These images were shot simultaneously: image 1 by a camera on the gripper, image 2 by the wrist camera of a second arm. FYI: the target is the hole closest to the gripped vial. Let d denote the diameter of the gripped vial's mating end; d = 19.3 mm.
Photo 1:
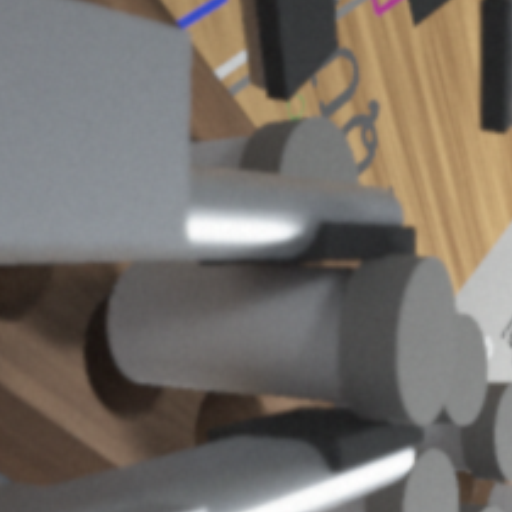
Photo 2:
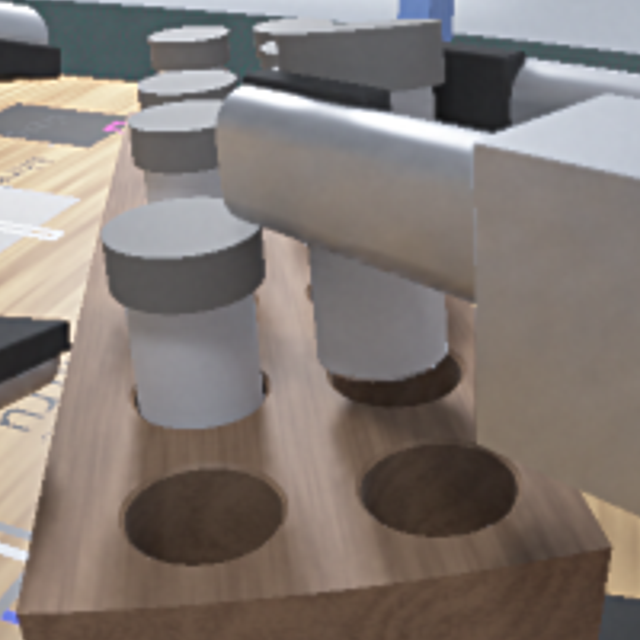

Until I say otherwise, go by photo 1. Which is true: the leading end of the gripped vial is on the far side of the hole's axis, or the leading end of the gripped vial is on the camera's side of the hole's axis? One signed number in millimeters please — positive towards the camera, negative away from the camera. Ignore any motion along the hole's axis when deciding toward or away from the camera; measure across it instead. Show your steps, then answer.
Photo 1: tip at (141, 319), hole at (131, 352)
Photo 2: tip at (382, 358), hole at (396, 370)
Let g be the gap along the axis, d the offset away from photo 1's camera, and s the offset downward in photo 1
s ≈ -5.2 mm
In photo 1 it looks 1.5 mm out along the axis: 0.71 g + 0.71 d + 0.02 s = 1.5
In photo 2 it looks -2.0 mm across the axis (right is positive): -0.64 d + 0.77 s = -2.0
Solving: g = 5.4 mm, d = -3.1 mm
Final answer: 3.1
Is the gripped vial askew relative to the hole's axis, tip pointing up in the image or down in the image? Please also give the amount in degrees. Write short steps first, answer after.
Tip at (141, 319)
30 mm back along its center line: (306, 332)
If it were straight, that would be at (292, 319)
The difference has a component of 12.7 px down in the image
At about 7.1 px/mm, that's 12.7 / 7.1 = 1.8 mm
Its tail end leans asin(1.8 / 30) = 3° that way, so its tip points up in the image
Final answer: 3 degrees up
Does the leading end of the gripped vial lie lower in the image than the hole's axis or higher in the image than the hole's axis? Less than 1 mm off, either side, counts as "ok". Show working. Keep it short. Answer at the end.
Tip at (141, 319), hole at (131, 352)
Gap along the axis ≈ 5.4 mm
Pushed straight in, it lands at (118, 319)
Its miss has a component of 32.6 px up in the image
Scale that way ≈ 6.29 px/mm
Offset = 32.6 / 6.29 = 5.2 mm
Final answer: Higher
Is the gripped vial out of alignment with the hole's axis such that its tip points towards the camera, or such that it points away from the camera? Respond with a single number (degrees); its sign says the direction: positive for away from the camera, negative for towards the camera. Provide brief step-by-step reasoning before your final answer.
If it were straight, the gripped vial would be seen about 46° from end-on
It's seen about 53° from end-on
Its tail end leans 53 - 46 = 7° away from the camera, so its tip points towards the camera
Final answer: -7
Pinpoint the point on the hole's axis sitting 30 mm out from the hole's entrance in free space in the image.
(275, 355)
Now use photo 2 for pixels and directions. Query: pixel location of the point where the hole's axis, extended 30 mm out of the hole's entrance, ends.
(391, 189)
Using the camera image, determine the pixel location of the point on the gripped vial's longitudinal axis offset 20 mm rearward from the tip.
(373, 228)
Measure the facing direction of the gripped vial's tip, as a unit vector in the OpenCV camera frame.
[0.09, 0.98, 0.17]
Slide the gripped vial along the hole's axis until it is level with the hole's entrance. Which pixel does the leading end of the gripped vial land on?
(383, 389)
